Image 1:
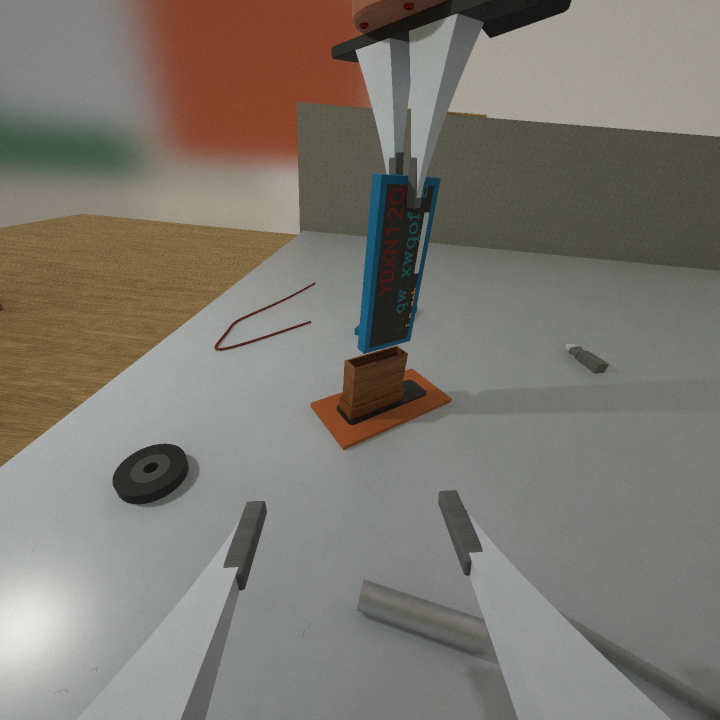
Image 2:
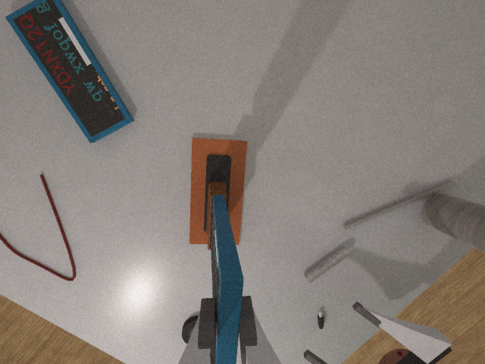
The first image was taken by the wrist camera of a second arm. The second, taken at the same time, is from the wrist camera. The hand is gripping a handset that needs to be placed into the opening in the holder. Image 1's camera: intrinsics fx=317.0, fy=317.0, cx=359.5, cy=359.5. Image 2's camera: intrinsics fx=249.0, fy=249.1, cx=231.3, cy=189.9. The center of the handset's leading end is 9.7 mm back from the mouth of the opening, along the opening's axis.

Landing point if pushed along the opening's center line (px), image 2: (216, 216)
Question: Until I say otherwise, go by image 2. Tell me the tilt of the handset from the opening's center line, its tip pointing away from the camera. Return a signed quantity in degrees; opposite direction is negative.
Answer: 0
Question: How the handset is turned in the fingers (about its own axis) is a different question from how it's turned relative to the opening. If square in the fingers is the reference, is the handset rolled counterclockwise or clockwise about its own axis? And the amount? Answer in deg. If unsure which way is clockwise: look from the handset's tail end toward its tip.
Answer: 6 degrees clockwise
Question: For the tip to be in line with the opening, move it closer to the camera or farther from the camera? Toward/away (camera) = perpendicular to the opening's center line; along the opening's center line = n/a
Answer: Farther
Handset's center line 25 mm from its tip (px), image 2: (218, 231)
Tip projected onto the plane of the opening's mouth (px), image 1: (383, 354)
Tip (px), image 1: (384, 345)
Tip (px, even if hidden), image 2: (217, 220)
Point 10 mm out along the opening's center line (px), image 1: (378, 347)
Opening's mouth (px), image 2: (217, 224)
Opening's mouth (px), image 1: (377, 356)
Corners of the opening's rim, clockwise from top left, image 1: (347, 360), (396, 346), (404, 352), (355, 367)
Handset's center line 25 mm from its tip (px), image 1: (388, 320)
